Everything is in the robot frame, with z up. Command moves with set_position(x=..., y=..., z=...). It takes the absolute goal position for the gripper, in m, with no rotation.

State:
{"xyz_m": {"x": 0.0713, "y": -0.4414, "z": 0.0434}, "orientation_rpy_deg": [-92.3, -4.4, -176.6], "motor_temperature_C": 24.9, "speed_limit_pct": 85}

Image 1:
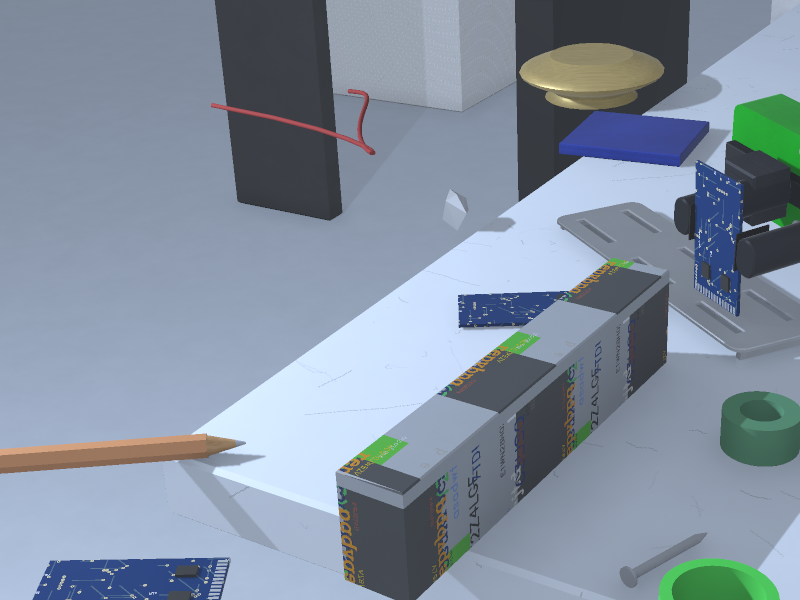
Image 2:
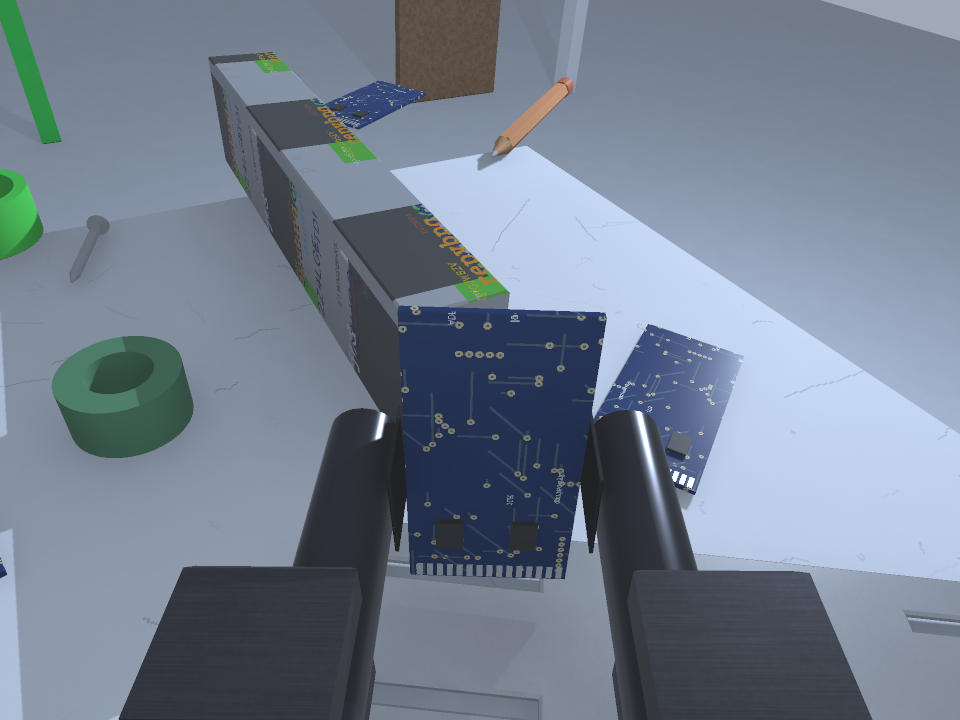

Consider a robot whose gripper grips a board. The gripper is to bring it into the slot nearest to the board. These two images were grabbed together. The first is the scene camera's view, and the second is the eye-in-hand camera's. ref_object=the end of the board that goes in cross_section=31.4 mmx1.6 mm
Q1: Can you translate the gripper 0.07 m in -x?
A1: set_position(x=0.0013, y=-0.4414, z=0.0434)

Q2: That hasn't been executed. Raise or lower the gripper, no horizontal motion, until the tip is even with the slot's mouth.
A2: set_position(x=0.0713, y=-0.4414, z=0.0391)

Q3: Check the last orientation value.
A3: [-92.3, -4.4, -176.6]
